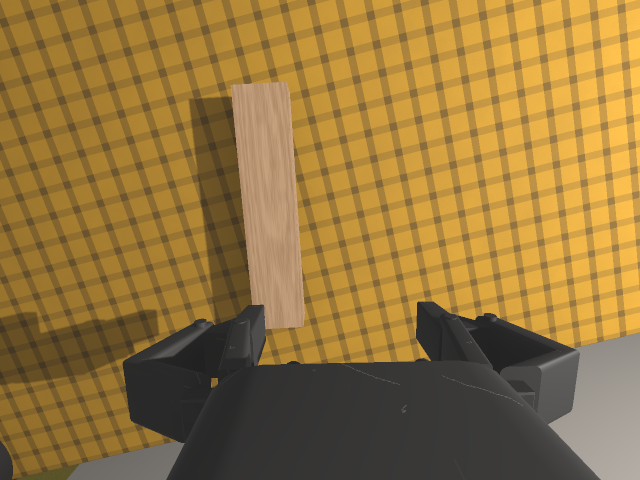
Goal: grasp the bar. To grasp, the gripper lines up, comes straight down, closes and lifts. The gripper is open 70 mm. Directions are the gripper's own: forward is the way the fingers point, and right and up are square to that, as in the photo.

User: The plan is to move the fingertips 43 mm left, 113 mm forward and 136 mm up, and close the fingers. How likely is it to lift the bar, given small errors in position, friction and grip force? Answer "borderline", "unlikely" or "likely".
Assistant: likely

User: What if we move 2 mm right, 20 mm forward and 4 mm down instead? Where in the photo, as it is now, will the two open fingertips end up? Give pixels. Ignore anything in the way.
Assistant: (275, 314) and (408, 311)

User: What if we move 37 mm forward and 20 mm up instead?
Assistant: (273, 261) and (397, 259)

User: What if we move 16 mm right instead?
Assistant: (298, 322) and (450, 319)

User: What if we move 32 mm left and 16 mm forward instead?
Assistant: (206, 310) and (343, 308)

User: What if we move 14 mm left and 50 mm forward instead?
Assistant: (255, 288) and (368, 286)

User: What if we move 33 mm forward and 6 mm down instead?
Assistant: (275, 308) and (398, 306)

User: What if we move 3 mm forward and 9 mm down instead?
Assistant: (266, 338) and (414, 335)

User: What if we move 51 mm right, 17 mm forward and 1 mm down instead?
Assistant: (369, 308) and (504, 306)
